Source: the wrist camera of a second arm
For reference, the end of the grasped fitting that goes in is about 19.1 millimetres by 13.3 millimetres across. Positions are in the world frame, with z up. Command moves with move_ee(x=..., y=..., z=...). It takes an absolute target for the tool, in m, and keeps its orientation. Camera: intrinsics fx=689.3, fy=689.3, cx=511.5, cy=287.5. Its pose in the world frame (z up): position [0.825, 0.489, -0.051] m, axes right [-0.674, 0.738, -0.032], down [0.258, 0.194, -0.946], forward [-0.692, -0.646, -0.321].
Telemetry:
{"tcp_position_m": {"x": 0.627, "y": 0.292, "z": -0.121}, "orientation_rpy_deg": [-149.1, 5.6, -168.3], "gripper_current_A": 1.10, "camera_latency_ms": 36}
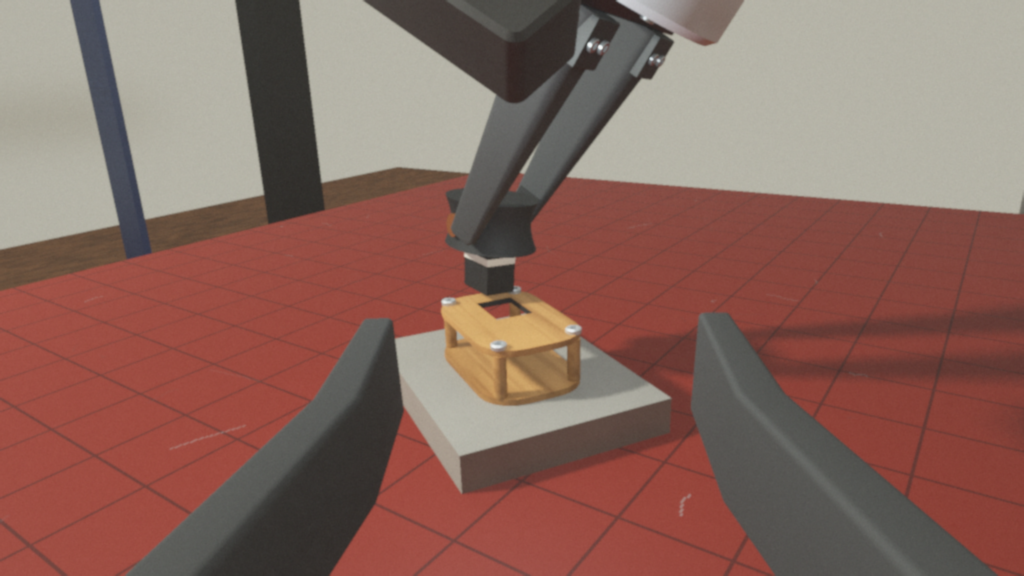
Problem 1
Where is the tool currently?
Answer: {"x": 0.627, "y": 0.292, "z": -0.121}
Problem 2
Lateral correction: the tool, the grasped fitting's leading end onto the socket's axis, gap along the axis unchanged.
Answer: move_ee(x=0.632, y=0.306, z=-0.121)
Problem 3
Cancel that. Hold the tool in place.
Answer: move_ee(x=0.627, y=0.292, z=-0.121)
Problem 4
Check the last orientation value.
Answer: [-149.1, 5.6, -168.3]
